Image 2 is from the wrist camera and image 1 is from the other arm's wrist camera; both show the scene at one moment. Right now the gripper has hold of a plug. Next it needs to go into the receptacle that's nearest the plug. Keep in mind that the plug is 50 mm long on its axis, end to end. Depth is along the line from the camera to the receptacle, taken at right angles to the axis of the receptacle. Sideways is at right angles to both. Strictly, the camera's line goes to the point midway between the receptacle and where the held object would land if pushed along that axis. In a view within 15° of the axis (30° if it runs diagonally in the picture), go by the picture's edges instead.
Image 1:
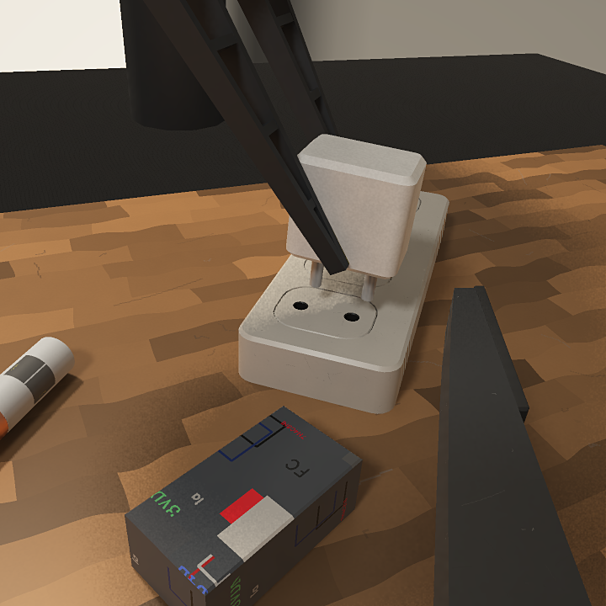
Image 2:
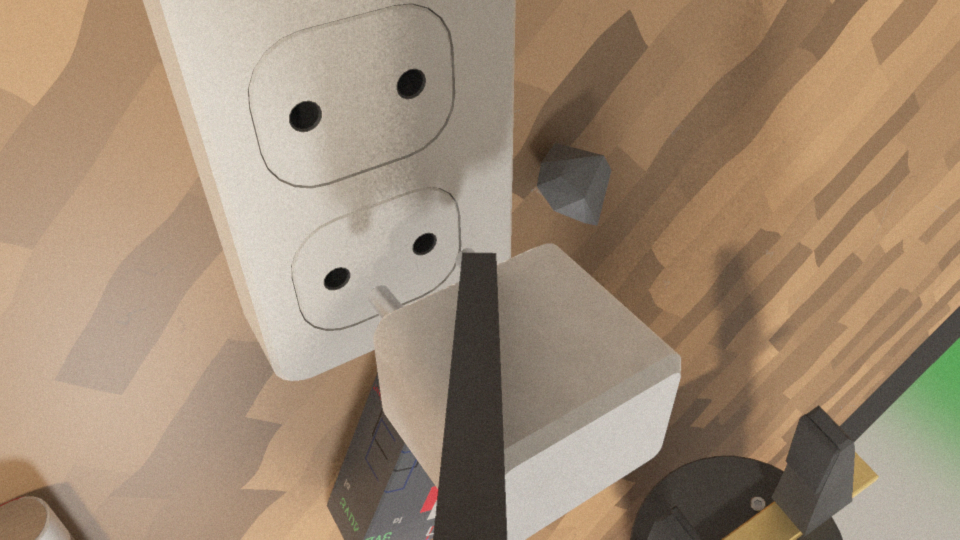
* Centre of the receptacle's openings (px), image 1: (325, 311)
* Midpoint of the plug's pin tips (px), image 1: (340, 292)
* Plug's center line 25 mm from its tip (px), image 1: (351, 228)
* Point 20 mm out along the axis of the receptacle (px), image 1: (330, 262)
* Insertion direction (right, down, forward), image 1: [-0.06, 0.84, 0.54]
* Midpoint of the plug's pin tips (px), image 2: (421, 273)
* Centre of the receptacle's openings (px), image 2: (381, 261)
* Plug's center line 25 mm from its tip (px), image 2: (495, 357)
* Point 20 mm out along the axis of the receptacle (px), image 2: (430, 325)
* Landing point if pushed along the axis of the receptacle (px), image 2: (401, 248)
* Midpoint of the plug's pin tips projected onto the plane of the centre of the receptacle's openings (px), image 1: (338, 312)
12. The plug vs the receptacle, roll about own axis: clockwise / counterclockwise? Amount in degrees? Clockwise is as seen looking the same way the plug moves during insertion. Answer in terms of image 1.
1 deg clockwise
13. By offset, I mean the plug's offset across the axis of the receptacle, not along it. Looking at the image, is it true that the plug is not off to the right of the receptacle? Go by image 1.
No
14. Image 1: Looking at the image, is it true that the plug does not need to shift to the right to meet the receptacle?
Yes
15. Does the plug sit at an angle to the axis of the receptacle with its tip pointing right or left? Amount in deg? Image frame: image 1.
3 deg left
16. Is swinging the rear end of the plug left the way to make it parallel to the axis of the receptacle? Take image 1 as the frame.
Yes
